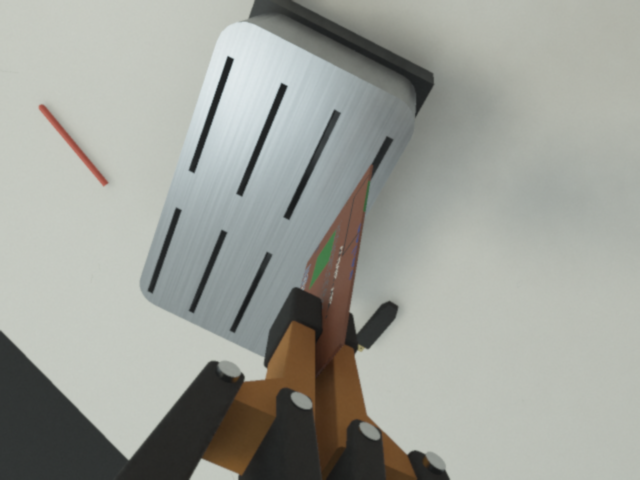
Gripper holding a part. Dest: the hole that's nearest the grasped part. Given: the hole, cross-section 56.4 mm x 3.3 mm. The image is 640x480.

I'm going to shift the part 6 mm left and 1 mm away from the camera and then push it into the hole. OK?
No. That move goes the wrong way. Swing the part's rear end 2.9 degrees left and 8.0 degrees towards the camera, pivoting on its tip. Twist it 3.1 degrees counterclockwise, as seen from its rear end. Move the part 6 mm right and 1 mm away from the camera. Then guide it straight in.
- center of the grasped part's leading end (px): x=337, y=217
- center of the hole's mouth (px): x=359, y=192
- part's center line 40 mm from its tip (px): x=321, y=285
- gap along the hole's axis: 31 mm
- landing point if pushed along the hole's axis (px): x=347, y=187
